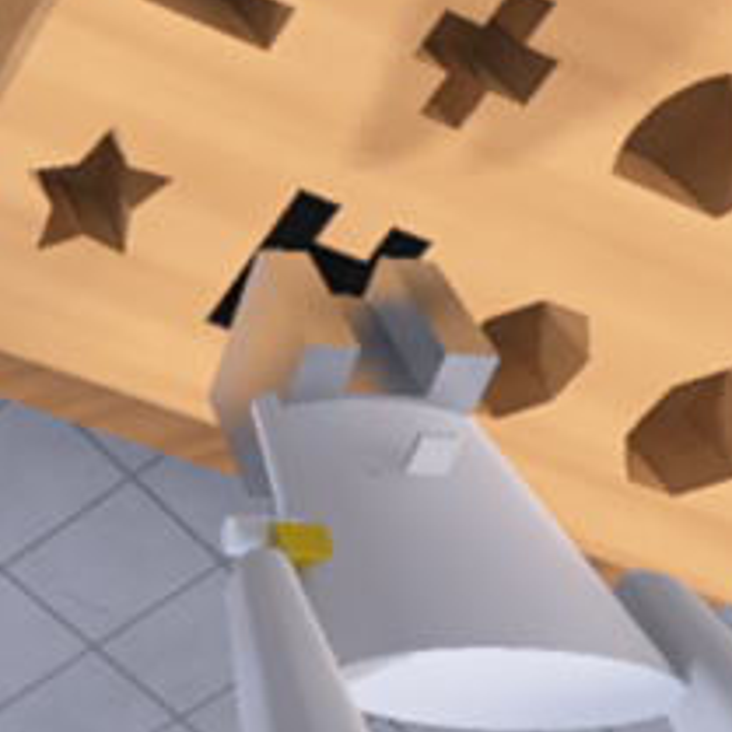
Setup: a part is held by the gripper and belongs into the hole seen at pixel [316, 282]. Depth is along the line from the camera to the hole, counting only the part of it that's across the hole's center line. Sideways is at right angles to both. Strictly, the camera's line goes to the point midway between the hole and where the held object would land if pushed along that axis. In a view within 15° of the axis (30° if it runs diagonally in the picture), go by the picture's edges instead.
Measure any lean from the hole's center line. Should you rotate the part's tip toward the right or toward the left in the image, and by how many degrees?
Toward the left, 3°
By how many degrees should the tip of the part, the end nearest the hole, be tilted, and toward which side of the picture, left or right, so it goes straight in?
3° to the left
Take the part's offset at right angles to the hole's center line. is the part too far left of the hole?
yes
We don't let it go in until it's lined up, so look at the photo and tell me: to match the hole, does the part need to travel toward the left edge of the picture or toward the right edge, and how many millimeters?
Toward the right edge, 2.7 mm
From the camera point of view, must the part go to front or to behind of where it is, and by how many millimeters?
To behind, 12.8 mm
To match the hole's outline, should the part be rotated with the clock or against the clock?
with
